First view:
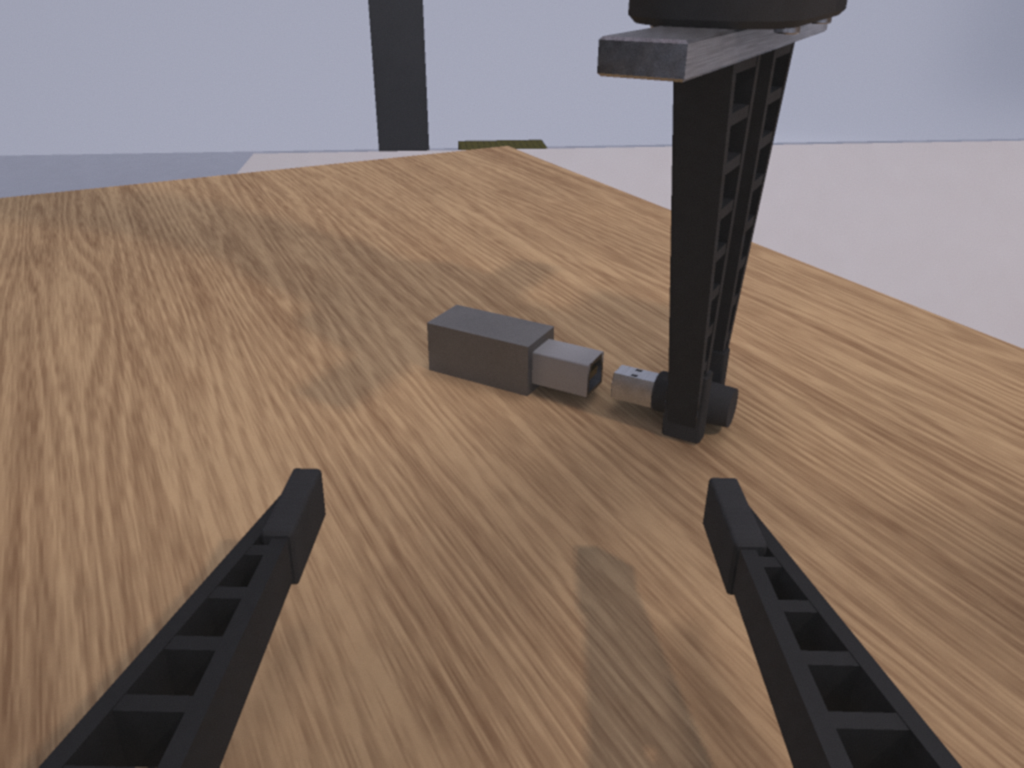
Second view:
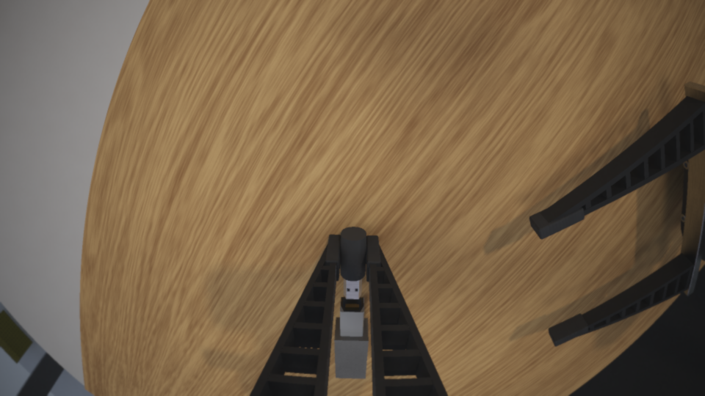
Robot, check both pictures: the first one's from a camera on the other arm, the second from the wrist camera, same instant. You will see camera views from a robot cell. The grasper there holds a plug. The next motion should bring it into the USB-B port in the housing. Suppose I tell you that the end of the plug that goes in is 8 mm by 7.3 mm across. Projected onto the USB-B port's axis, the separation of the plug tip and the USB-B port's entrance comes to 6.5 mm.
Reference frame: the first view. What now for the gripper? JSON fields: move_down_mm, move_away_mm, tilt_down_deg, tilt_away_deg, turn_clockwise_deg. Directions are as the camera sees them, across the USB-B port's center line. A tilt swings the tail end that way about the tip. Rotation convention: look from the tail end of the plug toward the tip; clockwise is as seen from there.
{"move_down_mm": -0.2, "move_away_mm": -0.1, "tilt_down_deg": 0, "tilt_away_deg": 0, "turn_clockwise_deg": 0}
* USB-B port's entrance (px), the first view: (595,374)
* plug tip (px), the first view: (616,380)
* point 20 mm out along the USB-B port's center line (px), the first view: (662,390)
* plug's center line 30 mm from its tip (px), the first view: (722,405)
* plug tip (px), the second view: (352,293)
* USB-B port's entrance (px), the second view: (352,304)
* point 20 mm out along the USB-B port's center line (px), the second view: (352,271)
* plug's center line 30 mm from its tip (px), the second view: (353,239)
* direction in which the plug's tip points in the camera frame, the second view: [-0.01, 0.90, 0.43]
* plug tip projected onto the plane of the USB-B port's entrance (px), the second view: (352,304)
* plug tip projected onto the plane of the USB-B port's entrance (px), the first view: (595,374)
